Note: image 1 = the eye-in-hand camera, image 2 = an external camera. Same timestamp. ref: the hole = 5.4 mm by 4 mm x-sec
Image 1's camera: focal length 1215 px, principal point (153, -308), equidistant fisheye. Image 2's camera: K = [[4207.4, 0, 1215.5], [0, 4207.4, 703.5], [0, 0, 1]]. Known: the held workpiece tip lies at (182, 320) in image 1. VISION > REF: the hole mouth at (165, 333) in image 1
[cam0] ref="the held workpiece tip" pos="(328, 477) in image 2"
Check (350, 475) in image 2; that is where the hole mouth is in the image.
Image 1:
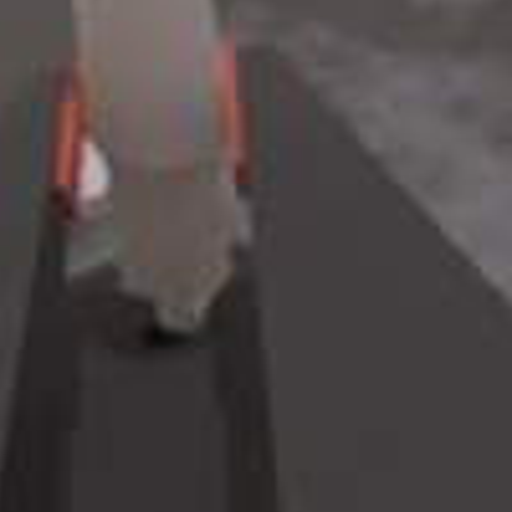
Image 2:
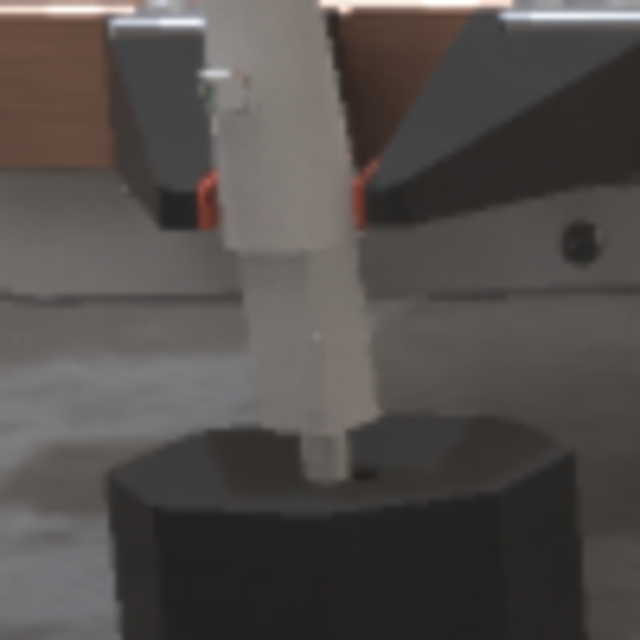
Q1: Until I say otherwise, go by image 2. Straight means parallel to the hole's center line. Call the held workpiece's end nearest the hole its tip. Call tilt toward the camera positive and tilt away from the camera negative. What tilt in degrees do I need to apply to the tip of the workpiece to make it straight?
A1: +2.0°
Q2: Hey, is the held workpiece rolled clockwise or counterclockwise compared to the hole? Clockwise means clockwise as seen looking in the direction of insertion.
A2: clockwise
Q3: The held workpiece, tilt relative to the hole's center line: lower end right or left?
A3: right
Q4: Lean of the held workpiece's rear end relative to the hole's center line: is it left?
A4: yes
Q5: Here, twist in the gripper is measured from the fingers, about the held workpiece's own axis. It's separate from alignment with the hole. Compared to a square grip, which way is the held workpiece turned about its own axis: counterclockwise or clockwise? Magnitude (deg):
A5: Hard to tell from this view: somewhere between 47.0° clockwise and 8.0° clockwise. I'd look again from closer, or from another side.
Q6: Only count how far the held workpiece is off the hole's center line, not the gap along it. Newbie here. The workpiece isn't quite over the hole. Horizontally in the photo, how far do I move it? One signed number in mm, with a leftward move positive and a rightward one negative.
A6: -2.0 mm
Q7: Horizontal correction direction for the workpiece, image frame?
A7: right
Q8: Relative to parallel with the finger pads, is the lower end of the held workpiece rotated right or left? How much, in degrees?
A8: right, 3.4°
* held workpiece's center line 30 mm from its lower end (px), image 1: (150, 66)
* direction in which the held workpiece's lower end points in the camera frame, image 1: [0.11, 0.98, 0.18]
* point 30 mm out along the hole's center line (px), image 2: (325, 161)
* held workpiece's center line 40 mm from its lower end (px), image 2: (268, 57)
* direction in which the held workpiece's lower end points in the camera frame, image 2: [0.07, 0.94, 0.33]
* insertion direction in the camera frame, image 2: [0.02, 0.96, 0.28]
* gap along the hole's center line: 0.2 mm
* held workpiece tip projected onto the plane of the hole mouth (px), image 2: (329, 479)
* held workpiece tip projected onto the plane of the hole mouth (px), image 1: (182, 321)
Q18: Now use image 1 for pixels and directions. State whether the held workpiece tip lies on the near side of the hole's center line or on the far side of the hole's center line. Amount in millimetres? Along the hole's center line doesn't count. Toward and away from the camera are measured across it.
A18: far side, 1.3 mm
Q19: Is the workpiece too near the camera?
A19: No
